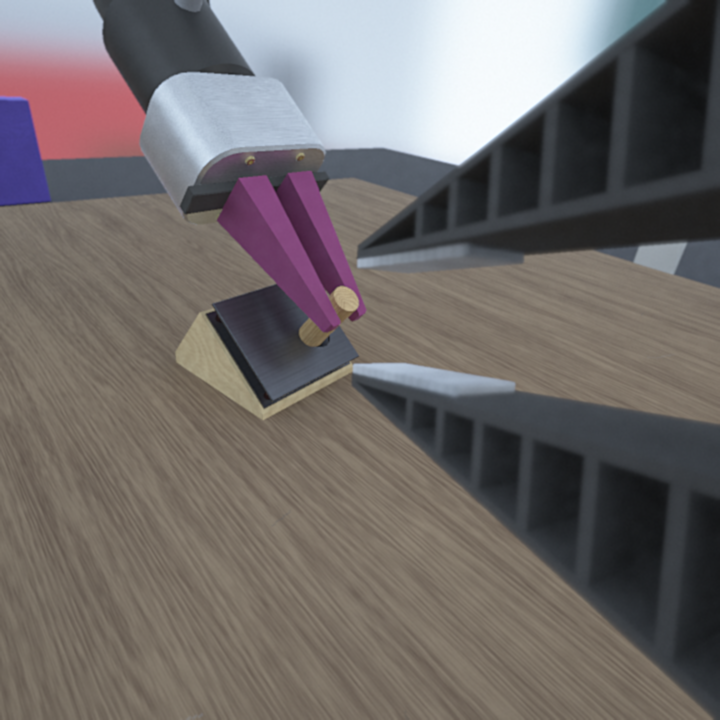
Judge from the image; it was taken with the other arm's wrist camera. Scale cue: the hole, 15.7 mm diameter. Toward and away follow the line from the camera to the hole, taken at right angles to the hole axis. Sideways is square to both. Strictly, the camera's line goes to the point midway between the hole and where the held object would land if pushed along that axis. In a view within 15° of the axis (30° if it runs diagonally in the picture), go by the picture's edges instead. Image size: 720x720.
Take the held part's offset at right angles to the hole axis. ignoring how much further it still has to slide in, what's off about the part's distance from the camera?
it's too close
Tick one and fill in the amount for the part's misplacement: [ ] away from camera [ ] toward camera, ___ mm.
Toward camera, 4.4 mm
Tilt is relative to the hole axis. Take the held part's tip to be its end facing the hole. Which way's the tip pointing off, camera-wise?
Away from the camera.
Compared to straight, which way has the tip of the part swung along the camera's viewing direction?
Away from the camera
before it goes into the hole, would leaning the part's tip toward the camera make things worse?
no
